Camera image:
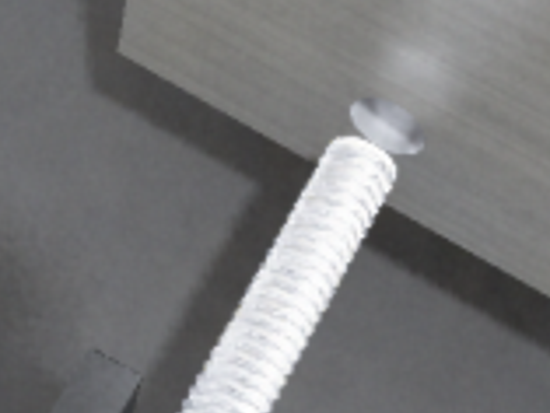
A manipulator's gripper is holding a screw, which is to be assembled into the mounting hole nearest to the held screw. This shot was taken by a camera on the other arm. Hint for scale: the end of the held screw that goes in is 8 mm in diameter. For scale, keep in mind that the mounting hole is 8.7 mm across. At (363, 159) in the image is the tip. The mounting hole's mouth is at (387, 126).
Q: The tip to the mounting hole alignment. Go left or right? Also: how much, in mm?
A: 0 mm
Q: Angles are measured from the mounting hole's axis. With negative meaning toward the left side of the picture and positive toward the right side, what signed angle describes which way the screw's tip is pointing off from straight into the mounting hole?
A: -3.5°
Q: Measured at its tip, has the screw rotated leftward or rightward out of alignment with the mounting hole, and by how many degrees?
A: Leftward, 3.5°
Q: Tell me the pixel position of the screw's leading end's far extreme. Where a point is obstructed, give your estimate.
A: (353, 175)
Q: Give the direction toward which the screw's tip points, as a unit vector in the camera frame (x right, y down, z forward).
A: [0.51, -0.74, 0.44]
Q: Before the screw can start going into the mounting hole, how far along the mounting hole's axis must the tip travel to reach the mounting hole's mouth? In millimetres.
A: 5 mm
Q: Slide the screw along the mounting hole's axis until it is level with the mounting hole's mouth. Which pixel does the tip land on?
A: (386, 124)
